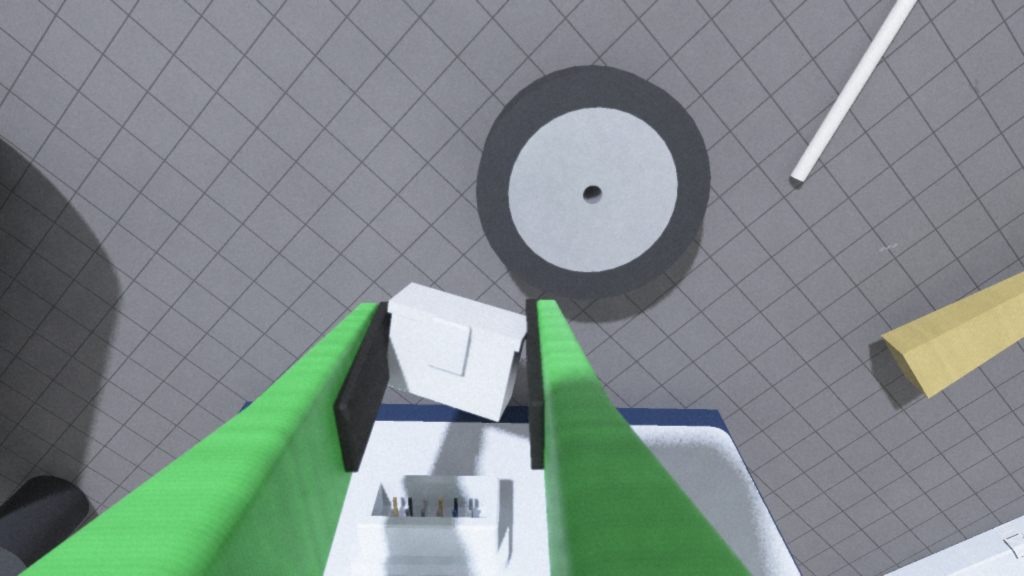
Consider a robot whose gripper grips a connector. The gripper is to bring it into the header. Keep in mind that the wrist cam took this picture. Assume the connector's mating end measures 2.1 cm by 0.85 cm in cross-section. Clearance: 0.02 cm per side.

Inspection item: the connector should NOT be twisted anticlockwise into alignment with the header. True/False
False
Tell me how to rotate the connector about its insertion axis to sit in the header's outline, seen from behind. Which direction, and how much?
Counterclockwise, 15 degrees
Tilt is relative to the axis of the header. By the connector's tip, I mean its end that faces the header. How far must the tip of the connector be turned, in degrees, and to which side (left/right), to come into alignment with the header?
10 degrees, right
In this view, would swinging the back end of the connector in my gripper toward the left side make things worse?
No
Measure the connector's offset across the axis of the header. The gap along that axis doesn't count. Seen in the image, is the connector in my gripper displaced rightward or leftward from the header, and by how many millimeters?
Rightward, 4.0 mm
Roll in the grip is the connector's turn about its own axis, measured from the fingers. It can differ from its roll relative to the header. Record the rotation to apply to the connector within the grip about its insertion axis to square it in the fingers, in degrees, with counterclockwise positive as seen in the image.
+15°
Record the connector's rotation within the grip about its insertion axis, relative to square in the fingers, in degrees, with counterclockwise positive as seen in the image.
-15°
